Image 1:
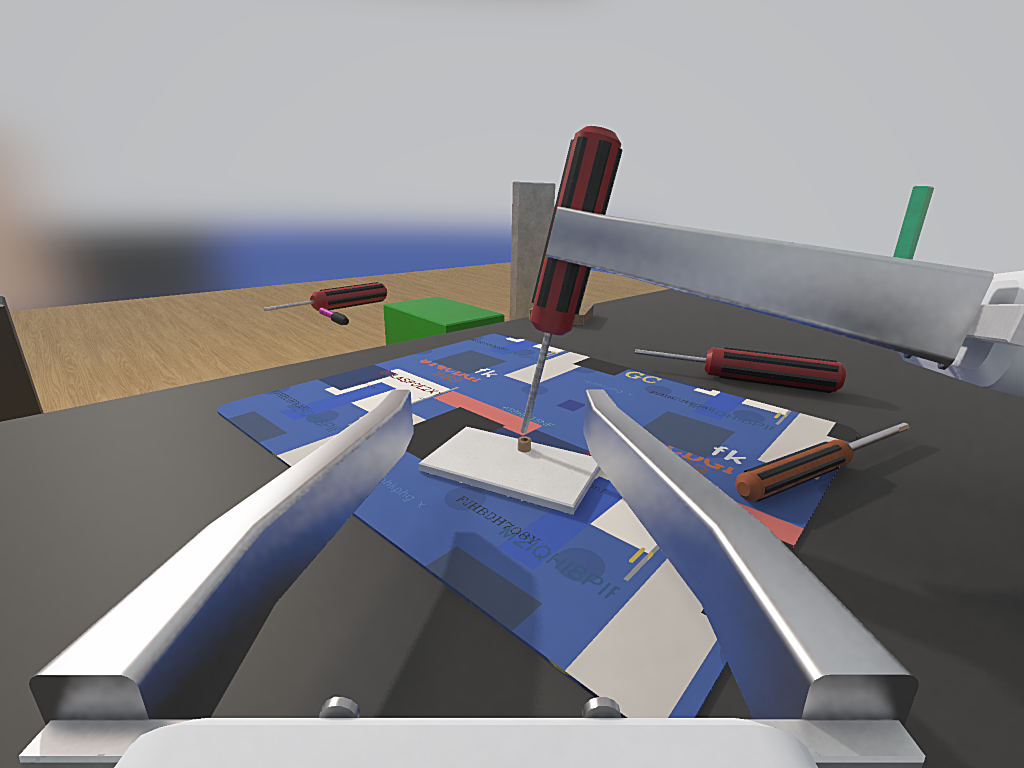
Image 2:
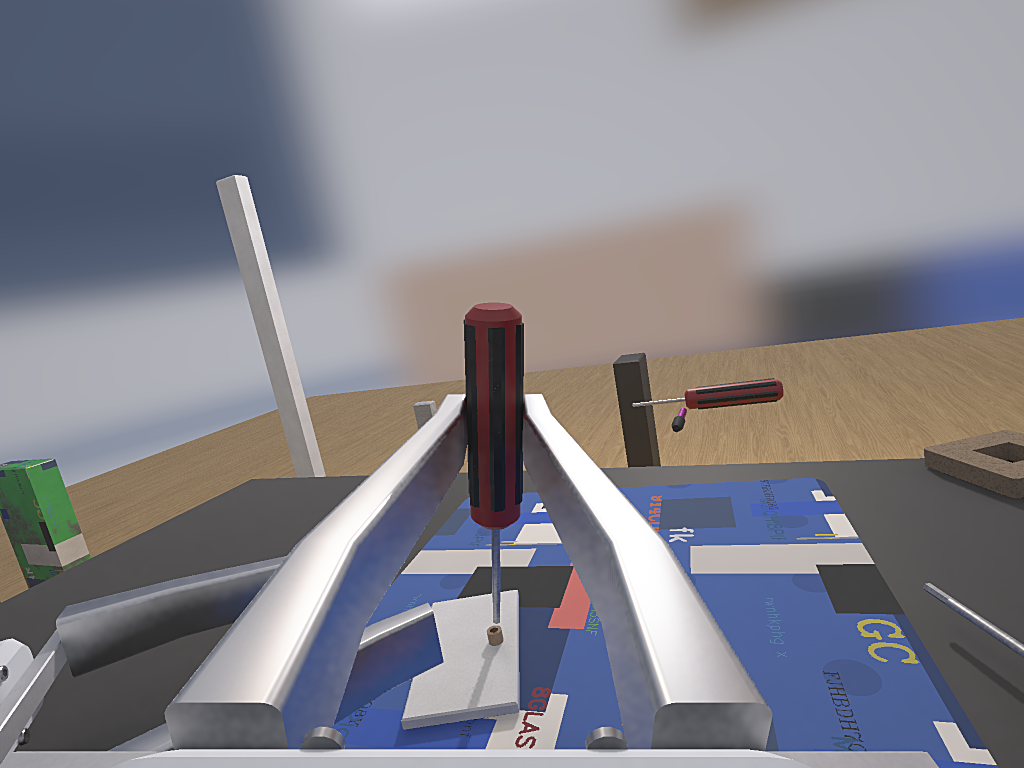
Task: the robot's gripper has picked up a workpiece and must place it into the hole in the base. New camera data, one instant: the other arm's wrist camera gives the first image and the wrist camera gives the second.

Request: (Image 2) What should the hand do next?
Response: Tilt the workpiece's top 9° to the left and 10° further from the camera, pivoting on its tip. Move the workpiece 1.7 mm to the left and 1.1 mm nearer to the camera. Then slide it straight in.
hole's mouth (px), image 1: (524, 439)
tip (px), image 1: (523, 432)
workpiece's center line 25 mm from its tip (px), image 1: (536, 379)
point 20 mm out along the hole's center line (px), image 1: (526, 398)
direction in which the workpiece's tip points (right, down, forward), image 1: [-0.23, 0.94, 0.25]
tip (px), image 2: (496, 621)
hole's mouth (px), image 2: (493, 630)
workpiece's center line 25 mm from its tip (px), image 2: (496, 569)
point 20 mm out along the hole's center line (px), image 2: (484, 584)
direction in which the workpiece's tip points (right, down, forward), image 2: [0.00, 0.94, 0.33]
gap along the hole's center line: 2.6 mm
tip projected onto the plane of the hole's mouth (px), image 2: (497, 627)
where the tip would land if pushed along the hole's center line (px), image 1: (523, 437)
